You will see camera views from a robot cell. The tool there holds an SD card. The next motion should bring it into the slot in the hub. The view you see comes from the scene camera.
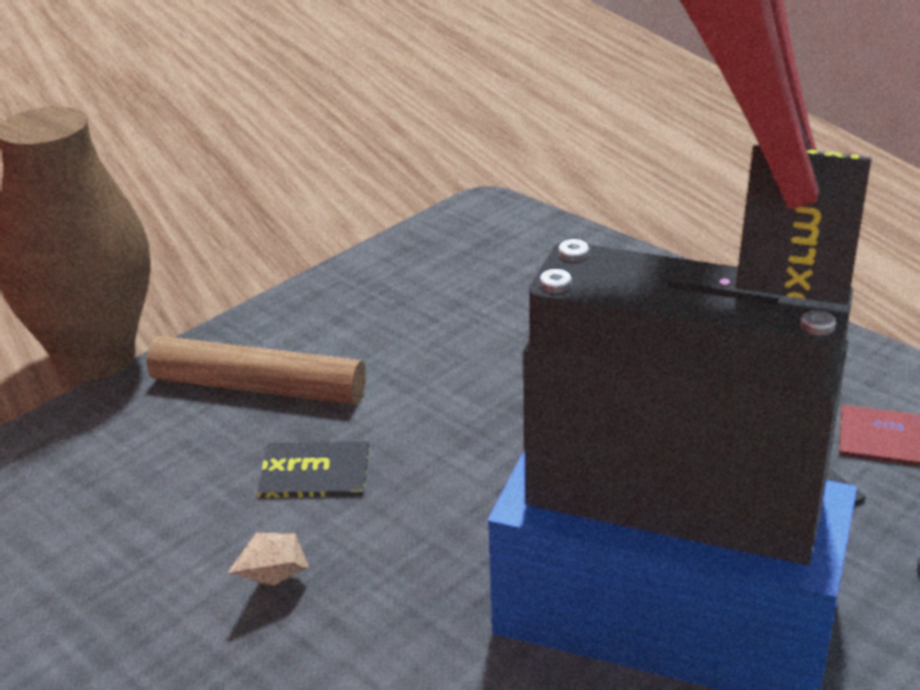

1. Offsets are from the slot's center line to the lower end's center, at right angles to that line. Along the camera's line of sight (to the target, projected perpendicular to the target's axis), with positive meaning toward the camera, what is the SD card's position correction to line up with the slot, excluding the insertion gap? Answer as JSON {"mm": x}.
{"mm": -2}
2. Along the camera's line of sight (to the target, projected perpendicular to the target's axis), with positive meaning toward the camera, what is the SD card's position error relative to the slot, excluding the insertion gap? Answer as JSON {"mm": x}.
{"mm": 2}
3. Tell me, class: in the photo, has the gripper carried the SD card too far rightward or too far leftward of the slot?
It has carried it too far rightward.
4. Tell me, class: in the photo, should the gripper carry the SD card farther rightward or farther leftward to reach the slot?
It should carry it farther leftward.
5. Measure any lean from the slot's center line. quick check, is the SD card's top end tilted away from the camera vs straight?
yes
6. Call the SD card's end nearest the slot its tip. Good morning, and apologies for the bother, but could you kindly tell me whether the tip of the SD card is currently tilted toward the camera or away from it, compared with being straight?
Toward
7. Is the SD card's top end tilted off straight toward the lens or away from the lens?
Away from the lens, 10.0 degrees.
